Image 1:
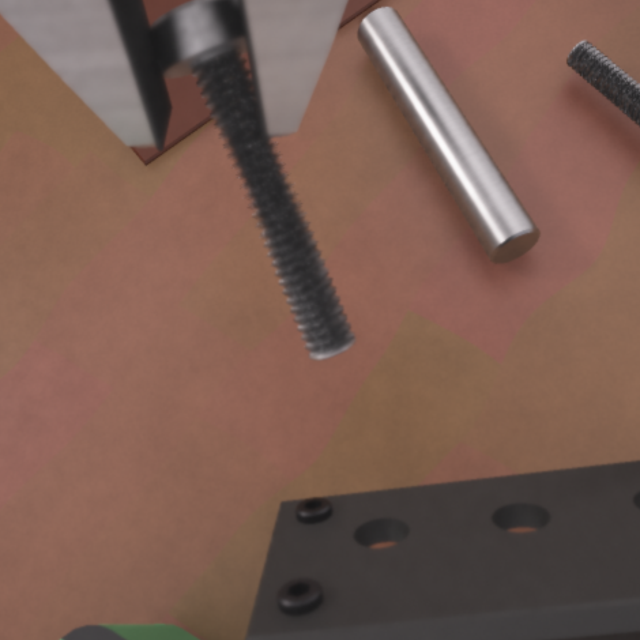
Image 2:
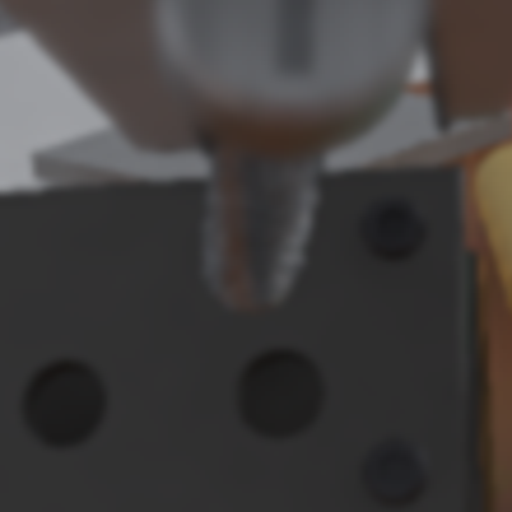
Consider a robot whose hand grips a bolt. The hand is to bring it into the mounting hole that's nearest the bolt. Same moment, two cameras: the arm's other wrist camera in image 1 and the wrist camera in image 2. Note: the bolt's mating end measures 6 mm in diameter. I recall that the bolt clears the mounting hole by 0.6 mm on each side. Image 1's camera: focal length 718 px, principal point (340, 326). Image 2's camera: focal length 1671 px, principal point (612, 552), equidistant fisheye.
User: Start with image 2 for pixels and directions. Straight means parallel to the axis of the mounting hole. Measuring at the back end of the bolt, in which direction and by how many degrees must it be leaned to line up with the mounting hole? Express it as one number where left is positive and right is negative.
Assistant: +13°
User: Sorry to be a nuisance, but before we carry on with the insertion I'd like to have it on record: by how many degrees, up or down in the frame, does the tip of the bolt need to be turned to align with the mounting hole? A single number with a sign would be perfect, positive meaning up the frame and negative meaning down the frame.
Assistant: +2°
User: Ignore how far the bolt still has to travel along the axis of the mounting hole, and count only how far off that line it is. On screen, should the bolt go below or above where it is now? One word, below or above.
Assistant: below
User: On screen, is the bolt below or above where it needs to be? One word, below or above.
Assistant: above
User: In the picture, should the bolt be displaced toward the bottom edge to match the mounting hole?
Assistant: Yes
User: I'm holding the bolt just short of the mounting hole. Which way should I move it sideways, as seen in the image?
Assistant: Left.
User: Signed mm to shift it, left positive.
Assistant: 2.1 mm
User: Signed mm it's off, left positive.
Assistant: -2.1 mm
